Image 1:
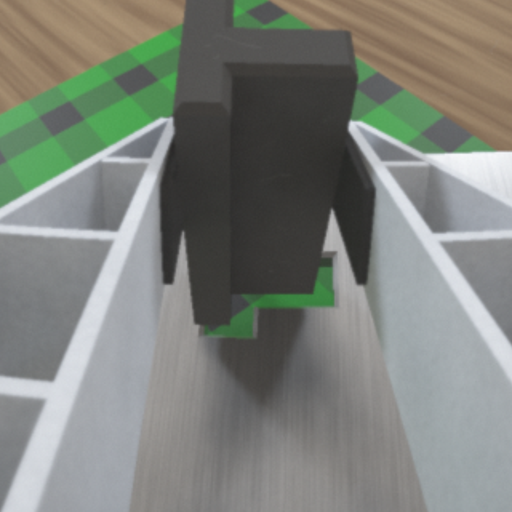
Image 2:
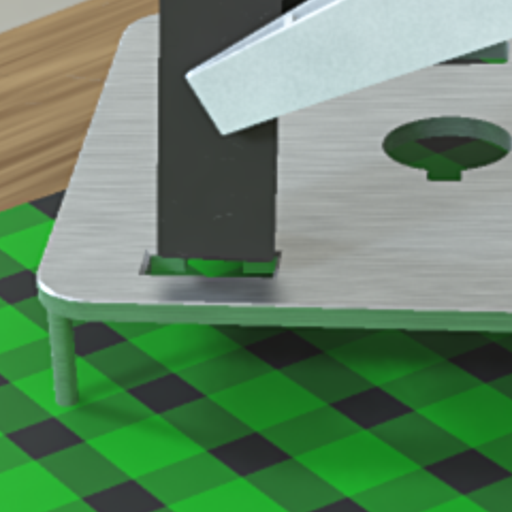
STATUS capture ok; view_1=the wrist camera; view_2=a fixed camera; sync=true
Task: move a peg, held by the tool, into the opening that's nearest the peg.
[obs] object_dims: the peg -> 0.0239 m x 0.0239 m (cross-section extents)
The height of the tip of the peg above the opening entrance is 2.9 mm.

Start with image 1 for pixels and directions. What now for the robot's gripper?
Swing the peg's upper end 5 deg left and 4 deg away from the camera, pivoting on its tip. Turn it 3 deg clockwise, as seen from its upper end. Move the peg 3.5 mm right. Then guide it straight in.

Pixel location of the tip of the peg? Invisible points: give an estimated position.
[254, 276]

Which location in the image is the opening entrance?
[271, 279]

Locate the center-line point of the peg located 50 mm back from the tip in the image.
[263, 115]

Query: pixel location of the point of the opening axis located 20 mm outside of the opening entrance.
[266, 223]

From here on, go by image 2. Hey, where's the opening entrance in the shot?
[214, 244]

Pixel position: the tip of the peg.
[218, 240]

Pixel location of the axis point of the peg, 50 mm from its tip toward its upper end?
[222, 17]

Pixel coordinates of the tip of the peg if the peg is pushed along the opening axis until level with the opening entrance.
[218, 252]

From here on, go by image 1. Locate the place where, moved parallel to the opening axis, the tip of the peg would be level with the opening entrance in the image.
[255, 283]

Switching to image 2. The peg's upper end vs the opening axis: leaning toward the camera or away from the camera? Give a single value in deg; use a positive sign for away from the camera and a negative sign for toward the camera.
5

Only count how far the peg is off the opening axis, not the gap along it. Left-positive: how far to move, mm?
0.7 mm

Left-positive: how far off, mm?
-0.7 mm
